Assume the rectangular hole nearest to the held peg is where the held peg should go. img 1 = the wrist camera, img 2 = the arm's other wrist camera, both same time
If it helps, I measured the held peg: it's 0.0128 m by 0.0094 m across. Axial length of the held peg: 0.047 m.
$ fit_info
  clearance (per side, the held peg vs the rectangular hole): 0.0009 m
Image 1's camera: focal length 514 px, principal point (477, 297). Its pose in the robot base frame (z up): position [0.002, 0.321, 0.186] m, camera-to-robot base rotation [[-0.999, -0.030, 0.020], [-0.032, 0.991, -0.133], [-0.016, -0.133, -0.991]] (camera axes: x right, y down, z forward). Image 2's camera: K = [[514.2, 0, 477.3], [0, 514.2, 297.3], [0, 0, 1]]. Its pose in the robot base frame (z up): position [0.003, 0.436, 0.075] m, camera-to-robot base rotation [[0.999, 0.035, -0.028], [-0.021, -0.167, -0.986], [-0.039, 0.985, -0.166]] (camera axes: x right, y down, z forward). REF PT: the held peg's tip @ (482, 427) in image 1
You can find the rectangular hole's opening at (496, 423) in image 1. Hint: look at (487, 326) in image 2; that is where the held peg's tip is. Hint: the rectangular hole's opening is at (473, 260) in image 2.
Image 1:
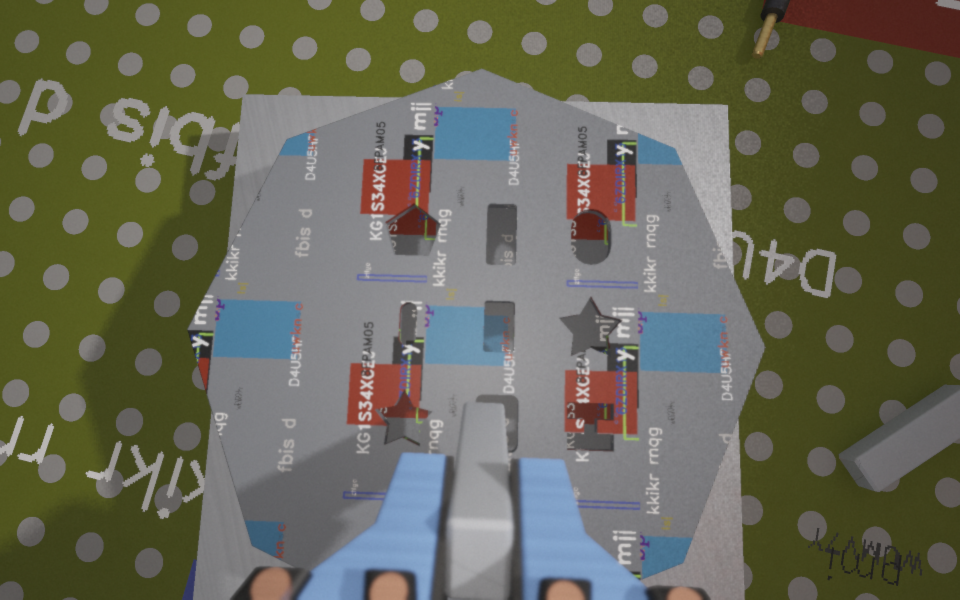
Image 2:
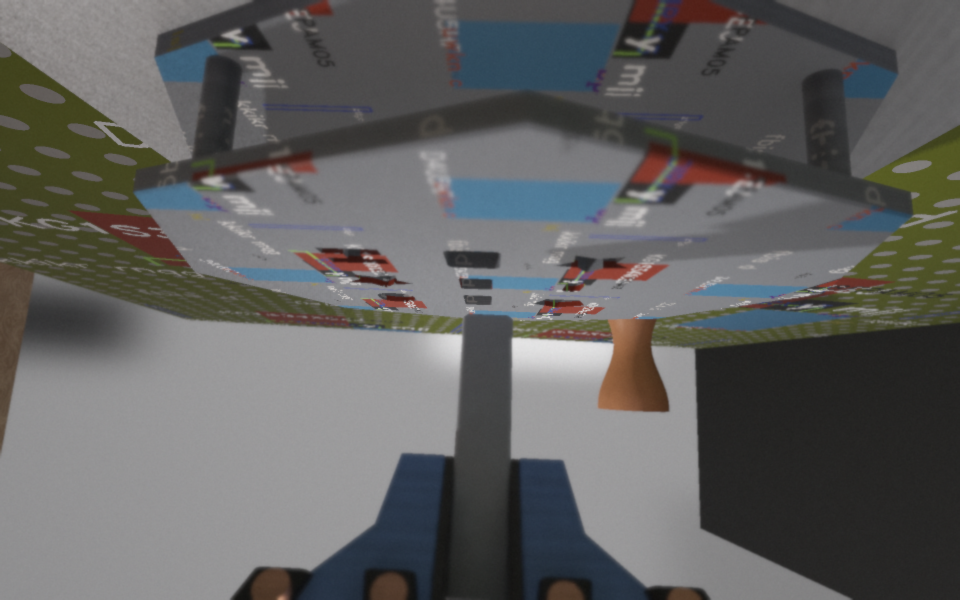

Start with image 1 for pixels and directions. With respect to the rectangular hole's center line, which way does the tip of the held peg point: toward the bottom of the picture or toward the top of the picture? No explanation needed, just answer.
up
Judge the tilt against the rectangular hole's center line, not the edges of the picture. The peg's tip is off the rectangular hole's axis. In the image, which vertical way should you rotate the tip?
Down
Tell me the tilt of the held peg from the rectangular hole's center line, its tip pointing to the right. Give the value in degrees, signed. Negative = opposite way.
0
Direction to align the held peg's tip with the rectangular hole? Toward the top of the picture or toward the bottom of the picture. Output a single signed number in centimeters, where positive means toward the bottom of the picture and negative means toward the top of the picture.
0.05
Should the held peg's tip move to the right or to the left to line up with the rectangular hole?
right
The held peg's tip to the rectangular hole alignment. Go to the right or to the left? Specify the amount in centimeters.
right, 0.34 cm
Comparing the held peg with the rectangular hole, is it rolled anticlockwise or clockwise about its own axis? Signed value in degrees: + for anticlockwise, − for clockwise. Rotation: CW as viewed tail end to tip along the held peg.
0
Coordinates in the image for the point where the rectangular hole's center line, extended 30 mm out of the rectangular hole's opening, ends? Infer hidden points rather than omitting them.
(499, 439)
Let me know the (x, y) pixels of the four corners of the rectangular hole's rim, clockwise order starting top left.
(475, 394), (518, 395), (517, 453), (473, 451)
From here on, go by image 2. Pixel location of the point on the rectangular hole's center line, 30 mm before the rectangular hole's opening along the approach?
(466, 412)
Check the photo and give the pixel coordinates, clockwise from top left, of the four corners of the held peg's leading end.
(467, 313), (508, 315), (505, 337), (468, 336)
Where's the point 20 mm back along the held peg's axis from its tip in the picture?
(483, 428)
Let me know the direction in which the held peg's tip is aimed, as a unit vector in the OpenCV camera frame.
[0.05, -0.89, 0.45]
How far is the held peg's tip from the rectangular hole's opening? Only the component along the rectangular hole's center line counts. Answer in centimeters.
1.32 cm
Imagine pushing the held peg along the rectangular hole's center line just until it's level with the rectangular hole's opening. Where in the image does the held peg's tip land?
(490, 261)
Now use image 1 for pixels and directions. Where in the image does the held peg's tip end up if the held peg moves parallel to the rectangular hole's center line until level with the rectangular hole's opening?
(483, 421)
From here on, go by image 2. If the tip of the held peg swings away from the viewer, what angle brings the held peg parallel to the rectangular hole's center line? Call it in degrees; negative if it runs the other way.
-17
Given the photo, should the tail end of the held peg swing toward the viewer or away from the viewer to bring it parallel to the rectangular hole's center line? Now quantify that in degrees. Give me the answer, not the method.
away, 17°
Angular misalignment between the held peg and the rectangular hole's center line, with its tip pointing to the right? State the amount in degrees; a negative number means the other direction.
0
